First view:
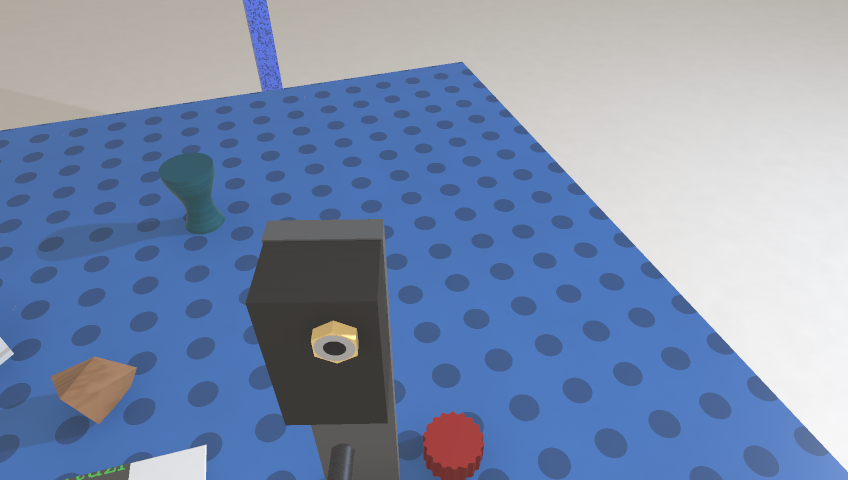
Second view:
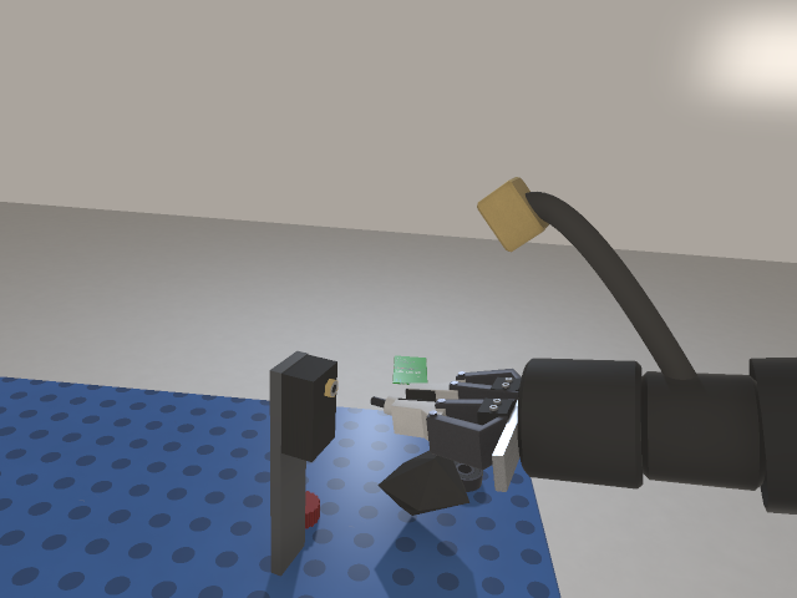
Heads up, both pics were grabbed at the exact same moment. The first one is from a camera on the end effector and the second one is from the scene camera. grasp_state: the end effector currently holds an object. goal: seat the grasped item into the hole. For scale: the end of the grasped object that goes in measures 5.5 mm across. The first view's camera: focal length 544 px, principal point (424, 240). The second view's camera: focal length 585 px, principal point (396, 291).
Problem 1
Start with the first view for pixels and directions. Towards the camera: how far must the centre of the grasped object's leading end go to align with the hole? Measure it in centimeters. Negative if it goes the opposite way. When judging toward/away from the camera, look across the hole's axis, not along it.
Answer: +0.30
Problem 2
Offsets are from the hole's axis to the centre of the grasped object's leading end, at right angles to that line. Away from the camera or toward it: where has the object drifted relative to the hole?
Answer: Away from it
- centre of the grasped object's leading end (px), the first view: (343, 447)
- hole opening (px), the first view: (334, 348)
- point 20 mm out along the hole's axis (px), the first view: (325, 420)
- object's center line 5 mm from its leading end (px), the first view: (340, 469)
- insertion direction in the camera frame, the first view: [-0.02, -0.67, 0.74]
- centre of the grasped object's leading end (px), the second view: (371, 400)
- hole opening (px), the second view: (334, 388)
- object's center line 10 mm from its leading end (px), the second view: (386, 404)
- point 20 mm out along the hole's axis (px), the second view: (362, 396)
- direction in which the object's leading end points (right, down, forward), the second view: [-0.92, -0.18, 0.35]
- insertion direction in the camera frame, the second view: [-0.93, -0.17, 0.33]
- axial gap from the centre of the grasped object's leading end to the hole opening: 2.46 cm
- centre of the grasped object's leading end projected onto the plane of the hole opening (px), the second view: (336, 391)
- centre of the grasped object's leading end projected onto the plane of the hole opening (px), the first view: (351, 357)
